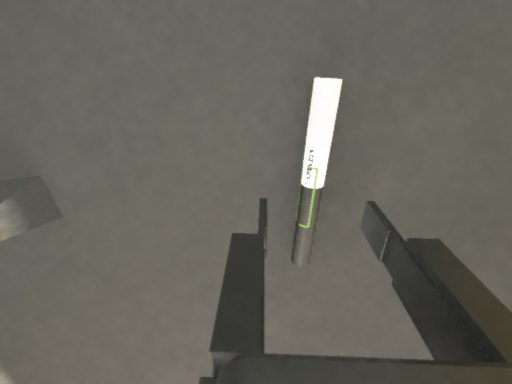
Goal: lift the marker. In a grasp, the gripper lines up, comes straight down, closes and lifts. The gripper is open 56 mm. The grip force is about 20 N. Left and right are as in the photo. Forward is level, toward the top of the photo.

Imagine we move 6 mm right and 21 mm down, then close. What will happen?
The fingers miss it, and close on air.

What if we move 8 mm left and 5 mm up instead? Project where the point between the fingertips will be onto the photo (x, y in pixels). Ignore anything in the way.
[301, 217]

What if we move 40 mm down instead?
[305, 184]
